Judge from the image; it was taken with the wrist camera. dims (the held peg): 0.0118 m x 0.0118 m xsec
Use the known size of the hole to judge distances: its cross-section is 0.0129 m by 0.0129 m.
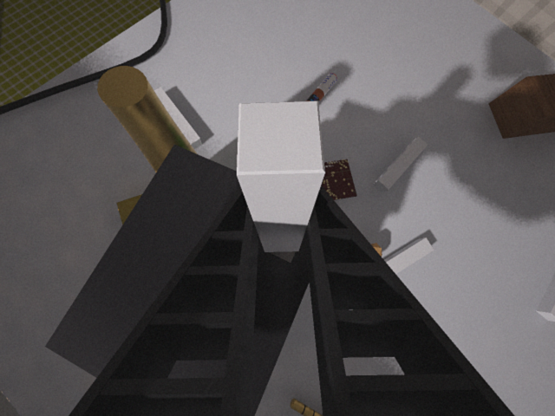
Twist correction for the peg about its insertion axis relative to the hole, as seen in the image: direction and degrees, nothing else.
clockwise 26°
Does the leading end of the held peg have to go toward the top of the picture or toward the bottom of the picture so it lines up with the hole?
down
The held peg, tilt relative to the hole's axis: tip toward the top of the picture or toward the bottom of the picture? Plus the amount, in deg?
3° down
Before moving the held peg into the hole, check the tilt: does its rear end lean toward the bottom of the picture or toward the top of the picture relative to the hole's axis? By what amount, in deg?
3° up
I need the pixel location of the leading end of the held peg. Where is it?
x=281, y=235
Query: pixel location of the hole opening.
x=281, y=239
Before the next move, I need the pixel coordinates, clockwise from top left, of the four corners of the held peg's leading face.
x=264, y=220, x=296, y=219, x=298, y=251, x=264, y=252
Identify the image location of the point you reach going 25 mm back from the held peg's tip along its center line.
x=280, y=215
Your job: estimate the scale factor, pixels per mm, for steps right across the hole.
2.7
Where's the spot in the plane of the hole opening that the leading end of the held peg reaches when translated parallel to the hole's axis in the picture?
x=281, y=236
